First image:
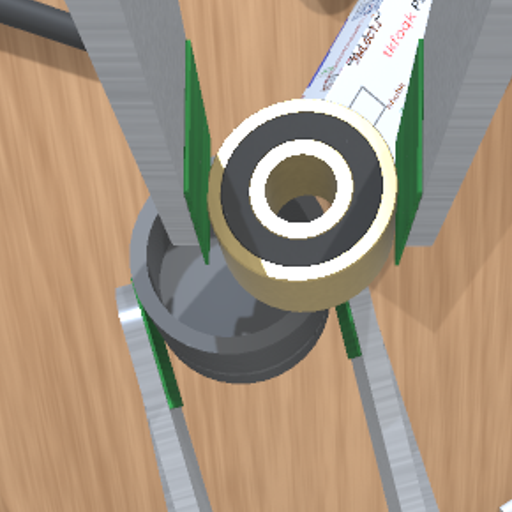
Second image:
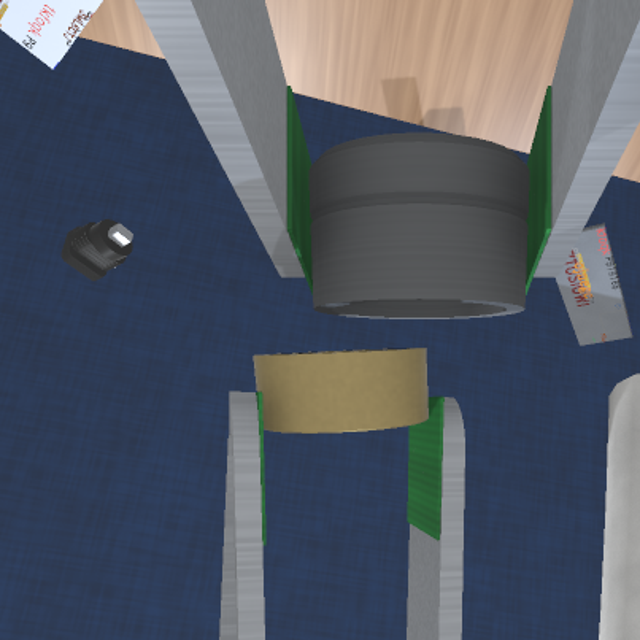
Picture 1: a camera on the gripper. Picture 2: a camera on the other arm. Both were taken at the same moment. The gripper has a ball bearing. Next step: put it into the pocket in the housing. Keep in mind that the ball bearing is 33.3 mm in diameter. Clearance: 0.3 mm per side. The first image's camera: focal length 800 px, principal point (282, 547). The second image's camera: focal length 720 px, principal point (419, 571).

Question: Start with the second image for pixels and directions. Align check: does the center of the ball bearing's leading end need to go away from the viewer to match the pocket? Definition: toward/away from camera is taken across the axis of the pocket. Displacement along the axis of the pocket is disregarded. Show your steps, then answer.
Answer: The second image: leading end at (340, 351), pocket at (419, 310)
The first image: leading end at (306, 227), pocket at (230, 253)
Let g be the gap along the axis, d the offset away from the second image's camera, and s the offset to the right in the second image
s ≈ -15.4 mm
In the second image it looks 7.5 mm out along the axis: 1.0 g + 0.09 d = 7.5
In the first image it looks 0.7 mm out along the axis: 0.41 g + 0.91 d + 0.05 s = 0.7
Solving: g = 7.7 mm, d = -1.8 mm
So: Yes
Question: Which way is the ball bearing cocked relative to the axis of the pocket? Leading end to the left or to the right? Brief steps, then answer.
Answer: Leading end at (340, 351)
10 mm back along its center line: (344, 404)
If it were straight, that would be at (341, 404)
The difference has a component of 2.2 px to the right
At about 5.07 px/mm, that's 2.2 / 5.07 = 0.4 mm
Its tail end leans asin(0.4 / 10) = 2° that way, so its leading end points to the left
So: Left
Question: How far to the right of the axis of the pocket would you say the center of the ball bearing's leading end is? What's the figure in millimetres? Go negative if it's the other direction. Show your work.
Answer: Leading end at (340, 351), pocket at (419, 310)
Gap along the axis ≈ 7.8 mm
Pushed straight in, it lands at (339, 309)
Its miss has a component of 79.8 px to the left
Scale that way ≈ 5.18 px/mm
Offset = 79.8 / 5.18 = 15.4 mm
So: -15.4
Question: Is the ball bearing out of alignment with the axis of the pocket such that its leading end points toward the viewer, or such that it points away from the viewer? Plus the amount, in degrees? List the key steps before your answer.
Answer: If it were straight, the ball bearing would be seen about 88° from end-on
It's seen about 91° from end-on
Its tail end leans 91 - 88 = 3° away from the viewer, so its leading end points toward the viewer
So: 3° toward
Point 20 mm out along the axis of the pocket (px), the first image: (216, 205)
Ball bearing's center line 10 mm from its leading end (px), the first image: (302, 199)
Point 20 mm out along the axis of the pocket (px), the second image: (419, 415)
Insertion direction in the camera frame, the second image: [0.00, -0.97, -0.26]
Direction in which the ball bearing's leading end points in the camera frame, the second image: [-0.04, -0.95, -0.31]
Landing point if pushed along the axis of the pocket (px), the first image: (307, 244)
